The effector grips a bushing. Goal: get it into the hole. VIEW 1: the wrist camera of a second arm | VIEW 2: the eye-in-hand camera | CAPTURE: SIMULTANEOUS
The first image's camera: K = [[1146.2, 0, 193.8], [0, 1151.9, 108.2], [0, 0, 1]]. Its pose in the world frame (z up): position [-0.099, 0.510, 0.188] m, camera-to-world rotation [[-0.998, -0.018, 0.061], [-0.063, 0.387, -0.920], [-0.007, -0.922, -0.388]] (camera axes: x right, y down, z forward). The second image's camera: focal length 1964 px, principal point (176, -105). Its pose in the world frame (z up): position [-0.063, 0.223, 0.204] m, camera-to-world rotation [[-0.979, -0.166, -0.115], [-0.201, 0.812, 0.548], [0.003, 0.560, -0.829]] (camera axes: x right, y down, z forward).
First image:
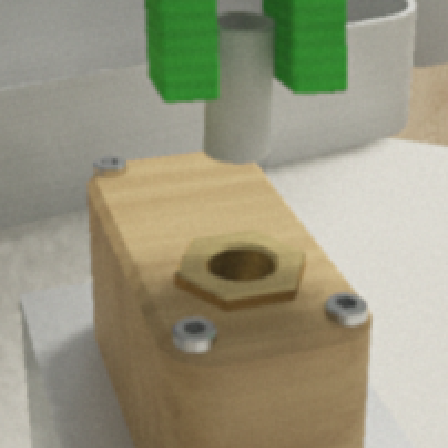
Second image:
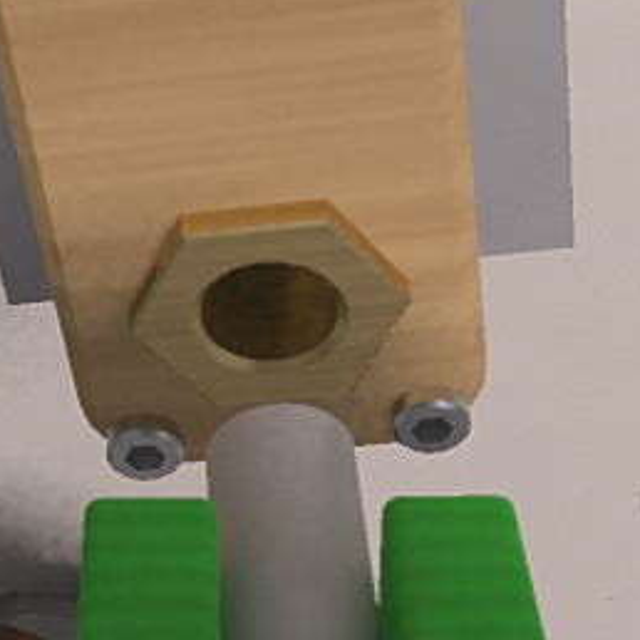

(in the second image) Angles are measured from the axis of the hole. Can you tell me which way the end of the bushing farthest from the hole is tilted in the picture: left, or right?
Right

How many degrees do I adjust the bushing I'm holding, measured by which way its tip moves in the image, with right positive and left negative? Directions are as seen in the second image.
2°

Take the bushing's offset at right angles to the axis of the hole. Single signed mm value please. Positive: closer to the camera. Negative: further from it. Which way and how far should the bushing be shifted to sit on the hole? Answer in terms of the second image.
-5.1

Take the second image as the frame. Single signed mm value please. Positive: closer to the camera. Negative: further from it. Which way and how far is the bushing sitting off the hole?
5.1
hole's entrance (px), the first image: (241, 261)
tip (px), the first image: (235, 150)
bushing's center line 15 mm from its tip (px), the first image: (239, 66)
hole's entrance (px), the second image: (269, 318)
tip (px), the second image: (279, 454)
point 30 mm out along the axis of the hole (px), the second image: (287, 631)
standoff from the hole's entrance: 18.5 mm
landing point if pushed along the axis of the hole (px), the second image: (269, 275)
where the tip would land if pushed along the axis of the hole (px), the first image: (235, 246)

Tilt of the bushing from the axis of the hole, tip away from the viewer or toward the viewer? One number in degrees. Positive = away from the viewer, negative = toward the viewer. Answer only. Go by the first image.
0
